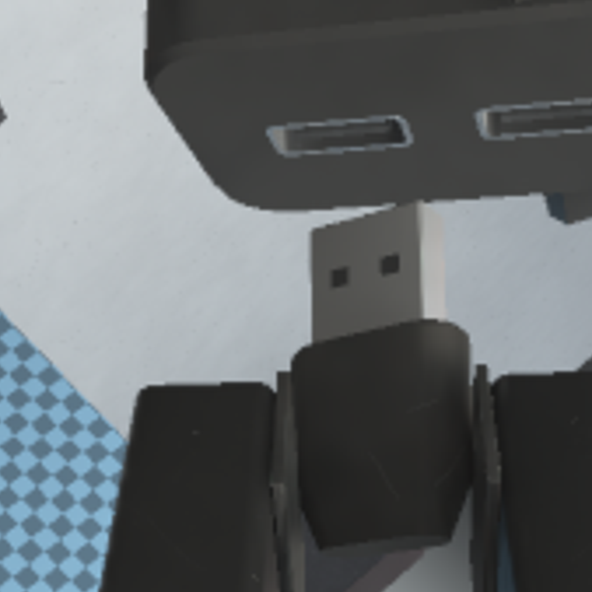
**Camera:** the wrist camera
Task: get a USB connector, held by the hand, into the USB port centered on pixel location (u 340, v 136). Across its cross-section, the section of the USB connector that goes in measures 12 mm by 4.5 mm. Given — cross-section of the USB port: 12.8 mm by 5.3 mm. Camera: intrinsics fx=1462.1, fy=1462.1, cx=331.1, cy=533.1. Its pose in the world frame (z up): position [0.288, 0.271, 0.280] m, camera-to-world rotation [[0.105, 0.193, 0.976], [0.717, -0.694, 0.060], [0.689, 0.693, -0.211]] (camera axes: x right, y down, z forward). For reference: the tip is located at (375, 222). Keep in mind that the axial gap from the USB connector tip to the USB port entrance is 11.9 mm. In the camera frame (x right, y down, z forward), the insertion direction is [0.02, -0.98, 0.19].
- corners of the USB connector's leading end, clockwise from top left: (308, 228), (420, 197), (443, 215), (333, 244)
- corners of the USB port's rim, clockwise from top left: (271, 129), (398, 118), (407, 142), (284, 152)
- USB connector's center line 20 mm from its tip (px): (381, 426)
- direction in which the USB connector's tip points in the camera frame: [-0.02, -0.98, 0.22]
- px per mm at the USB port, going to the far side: 4.6
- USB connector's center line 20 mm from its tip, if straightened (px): (372, 428)
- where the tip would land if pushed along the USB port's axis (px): (377, 104)
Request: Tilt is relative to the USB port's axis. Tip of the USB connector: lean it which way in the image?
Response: Right
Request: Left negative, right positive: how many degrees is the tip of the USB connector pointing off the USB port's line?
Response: -2.1°
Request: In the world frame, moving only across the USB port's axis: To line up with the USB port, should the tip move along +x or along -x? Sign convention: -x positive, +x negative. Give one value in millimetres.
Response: -6
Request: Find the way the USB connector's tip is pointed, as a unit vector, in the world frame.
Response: [0.02, 0.68, -0.74]
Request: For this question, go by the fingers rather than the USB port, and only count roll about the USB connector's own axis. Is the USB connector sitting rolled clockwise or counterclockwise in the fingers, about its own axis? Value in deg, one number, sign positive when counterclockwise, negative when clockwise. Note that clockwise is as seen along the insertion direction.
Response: 28.9
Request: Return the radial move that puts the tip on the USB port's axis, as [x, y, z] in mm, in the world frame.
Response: [6.2, -3.0, -2.9]
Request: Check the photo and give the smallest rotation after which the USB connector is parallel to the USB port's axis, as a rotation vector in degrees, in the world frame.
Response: [2, 1, 1]
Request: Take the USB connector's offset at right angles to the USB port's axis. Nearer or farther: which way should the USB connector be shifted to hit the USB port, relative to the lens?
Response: Farther
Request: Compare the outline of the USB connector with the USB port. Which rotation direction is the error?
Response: Counterclockwise
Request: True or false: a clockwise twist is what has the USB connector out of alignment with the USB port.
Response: False
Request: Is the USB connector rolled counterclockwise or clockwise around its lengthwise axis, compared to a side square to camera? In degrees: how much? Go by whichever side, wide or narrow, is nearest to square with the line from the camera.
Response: counterclockwise, 29.0 degrees
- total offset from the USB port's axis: 7 mm
